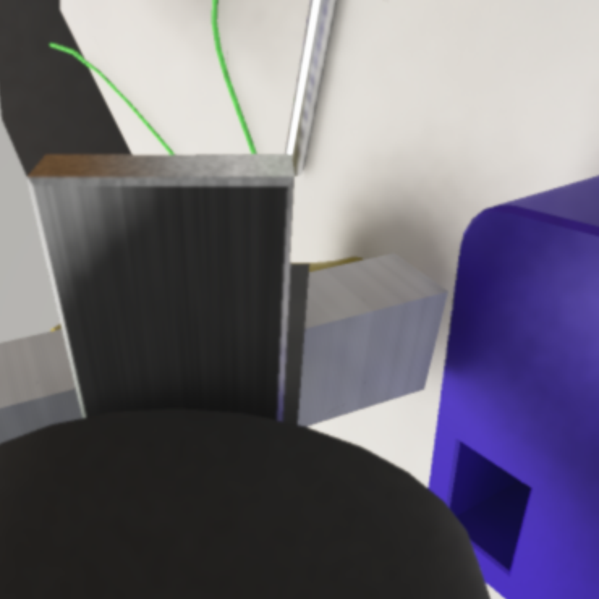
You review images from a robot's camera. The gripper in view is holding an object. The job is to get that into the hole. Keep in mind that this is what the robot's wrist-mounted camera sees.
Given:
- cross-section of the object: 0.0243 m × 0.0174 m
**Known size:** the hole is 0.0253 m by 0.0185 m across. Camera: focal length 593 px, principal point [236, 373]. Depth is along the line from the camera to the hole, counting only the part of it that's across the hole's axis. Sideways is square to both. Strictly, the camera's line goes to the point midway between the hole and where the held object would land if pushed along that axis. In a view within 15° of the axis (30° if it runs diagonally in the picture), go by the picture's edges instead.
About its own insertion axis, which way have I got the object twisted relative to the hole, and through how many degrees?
Clockwise, through 7 degrees.

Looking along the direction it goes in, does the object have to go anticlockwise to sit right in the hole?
Yes

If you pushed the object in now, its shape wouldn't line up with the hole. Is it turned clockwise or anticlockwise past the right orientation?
It's turned clockwise past it.

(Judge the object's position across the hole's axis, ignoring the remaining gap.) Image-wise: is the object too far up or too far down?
Too far up

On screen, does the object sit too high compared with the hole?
Yes

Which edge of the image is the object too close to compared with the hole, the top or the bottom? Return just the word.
top

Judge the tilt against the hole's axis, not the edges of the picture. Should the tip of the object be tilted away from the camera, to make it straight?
Yes

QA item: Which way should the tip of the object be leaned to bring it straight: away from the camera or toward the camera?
The tip should be leaned 4° away from the camera.

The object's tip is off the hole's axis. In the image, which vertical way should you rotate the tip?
Up

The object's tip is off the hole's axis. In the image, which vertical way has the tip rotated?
Down
